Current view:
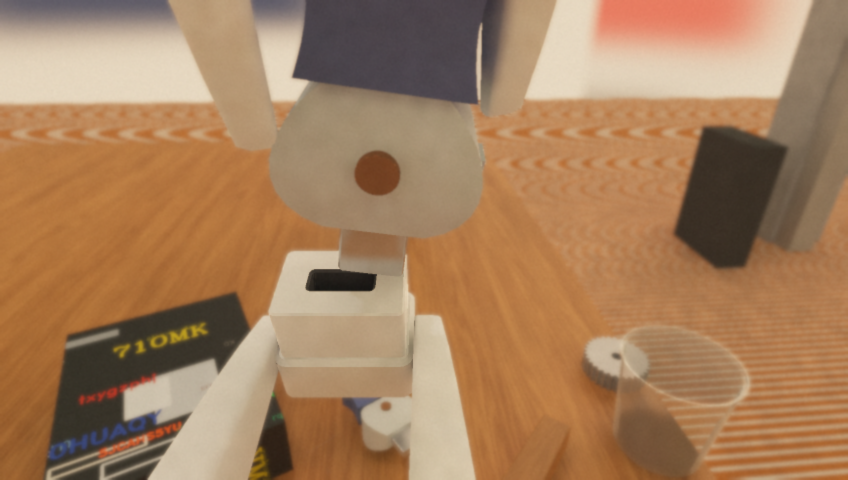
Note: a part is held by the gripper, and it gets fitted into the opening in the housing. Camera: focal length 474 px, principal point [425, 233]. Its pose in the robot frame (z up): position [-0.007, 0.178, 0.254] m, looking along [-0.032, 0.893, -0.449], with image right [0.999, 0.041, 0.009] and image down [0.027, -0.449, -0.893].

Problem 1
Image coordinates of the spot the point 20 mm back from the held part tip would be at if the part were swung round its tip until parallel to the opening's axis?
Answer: [362, 179]
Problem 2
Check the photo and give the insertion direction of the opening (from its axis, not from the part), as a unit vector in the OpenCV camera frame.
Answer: [0.00, 0.77, 0.64]
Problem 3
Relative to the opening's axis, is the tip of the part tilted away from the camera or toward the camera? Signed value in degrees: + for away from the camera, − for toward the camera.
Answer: -1
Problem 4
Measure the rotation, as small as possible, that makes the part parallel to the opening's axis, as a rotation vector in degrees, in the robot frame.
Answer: [3, -8, -2]
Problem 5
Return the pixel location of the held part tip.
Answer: [371, 265]
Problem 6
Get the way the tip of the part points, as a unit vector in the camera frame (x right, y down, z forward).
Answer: [-0.14, 0.79, 0.59]
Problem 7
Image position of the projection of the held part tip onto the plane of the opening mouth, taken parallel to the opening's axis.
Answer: [372, 278]
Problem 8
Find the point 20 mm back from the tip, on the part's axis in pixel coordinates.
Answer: [380, 177]
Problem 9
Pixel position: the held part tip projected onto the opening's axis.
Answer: [339, 267]
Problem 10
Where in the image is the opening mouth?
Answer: [341, 279]
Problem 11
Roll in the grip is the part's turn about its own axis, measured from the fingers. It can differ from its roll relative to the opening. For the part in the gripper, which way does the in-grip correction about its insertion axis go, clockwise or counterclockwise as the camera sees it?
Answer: counterclockwise
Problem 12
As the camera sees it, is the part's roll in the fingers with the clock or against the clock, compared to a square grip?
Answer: with the clock
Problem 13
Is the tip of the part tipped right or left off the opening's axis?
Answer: left
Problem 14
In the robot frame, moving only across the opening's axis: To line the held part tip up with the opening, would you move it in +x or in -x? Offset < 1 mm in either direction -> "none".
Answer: -x
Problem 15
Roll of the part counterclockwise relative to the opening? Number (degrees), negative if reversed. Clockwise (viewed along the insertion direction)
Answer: -1
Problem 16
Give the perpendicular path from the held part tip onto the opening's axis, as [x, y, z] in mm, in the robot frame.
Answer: [-6.2, -0.7, -0.2]
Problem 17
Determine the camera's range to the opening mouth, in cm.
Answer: 9.7 cm
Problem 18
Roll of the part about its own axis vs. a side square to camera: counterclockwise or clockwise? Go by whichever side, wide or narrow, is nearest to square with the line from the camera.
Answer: clockwise
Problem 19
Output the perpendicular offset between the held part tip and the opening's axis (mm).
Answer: 6.2 mm
